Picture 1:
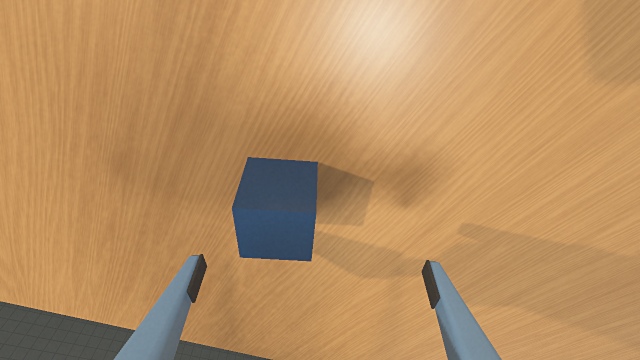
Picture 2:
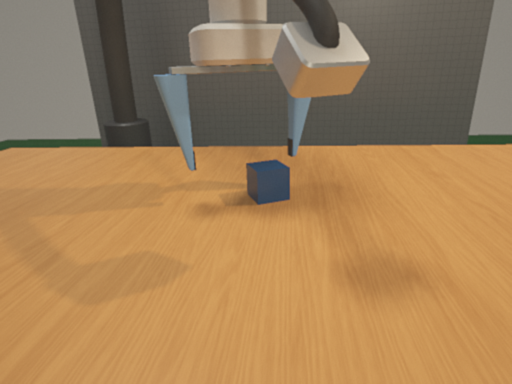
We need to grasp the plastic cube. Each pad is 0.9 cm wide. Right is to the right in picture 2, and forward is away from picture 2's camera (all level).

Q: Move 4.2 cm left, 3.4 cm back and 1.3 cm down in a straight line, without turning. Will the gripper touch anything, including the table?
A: Yes.
